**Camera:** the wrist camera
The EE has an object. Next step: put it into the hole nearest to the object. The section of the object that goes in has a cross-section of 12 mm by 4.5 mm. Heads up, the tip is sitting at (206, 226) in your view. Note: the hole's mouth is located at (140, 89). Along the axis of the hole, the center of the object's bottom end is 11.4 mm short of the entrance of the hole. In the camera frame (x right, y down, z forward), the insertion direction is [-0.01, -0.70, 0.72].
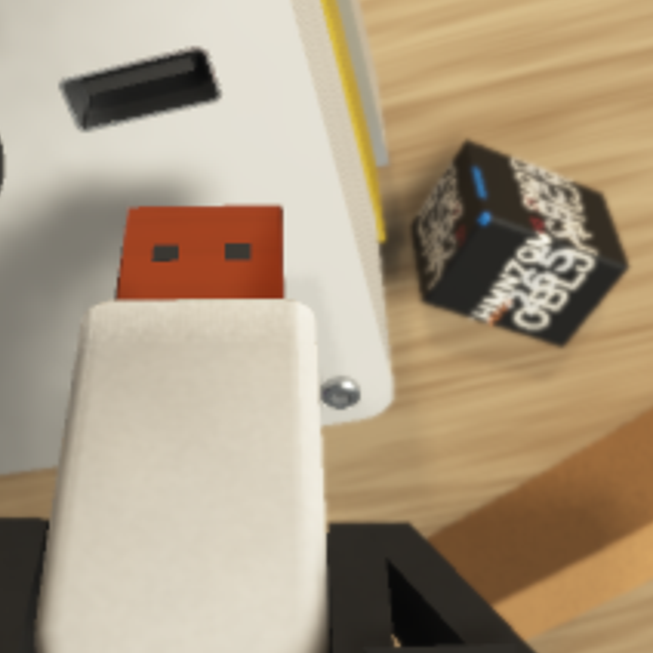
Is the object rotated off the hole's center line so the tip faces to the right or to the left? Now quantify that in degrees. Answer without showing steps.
left, 1 deg
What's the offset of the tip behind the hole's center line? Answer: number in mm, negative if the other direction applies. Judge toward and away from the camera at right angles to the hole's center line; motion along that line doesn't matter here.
4
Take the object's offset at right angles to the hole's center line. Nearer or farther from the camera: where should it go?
nearer
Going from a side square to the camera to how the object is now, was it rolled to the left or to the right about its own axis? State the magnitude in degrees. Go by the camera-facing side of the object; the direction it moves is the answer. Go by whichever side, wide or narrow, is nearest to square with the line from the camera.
left, 6 deg
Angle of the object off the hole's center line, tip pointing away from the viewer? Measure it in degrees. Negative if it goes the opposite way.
0
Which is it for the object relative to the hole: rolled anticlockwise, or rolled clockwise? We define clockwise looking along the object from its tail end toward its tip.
clockwise
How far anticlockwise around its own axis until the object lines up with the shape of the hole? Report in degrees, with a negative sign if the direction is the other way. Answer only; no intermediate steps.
14
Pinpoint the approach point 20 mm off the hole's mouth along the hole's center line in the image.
(111, 243)
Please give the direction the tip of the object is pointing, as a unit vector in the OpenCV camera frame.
[-0.02, -0.70, 0.71]
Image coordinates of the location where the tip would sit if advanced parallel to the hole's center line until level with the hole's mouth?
(213, 143)
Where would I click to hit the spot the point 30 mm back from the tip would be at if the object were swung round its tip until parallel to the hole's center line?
(183, 551)
